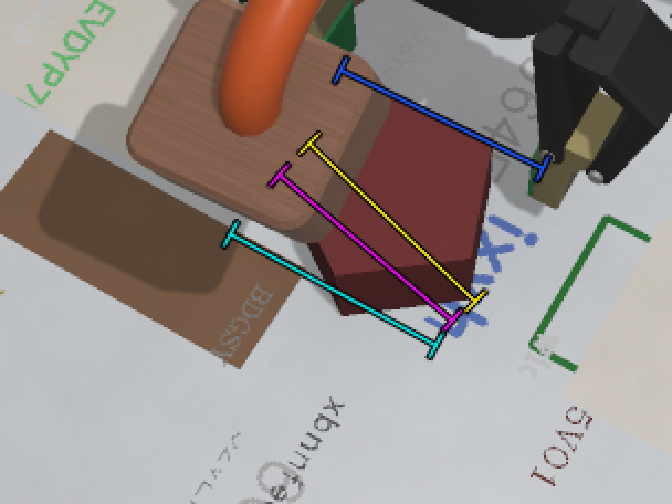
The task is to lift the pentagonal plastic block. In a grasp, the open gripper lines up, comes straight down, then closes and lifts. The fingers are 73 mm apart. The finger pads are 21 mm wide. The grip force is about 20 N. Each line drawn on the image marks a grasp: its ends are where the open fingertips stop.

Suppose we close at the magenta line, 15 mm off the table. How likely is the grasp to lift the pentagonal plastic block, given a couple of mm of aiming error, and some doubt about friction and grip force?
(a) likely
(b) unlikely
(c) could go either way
a
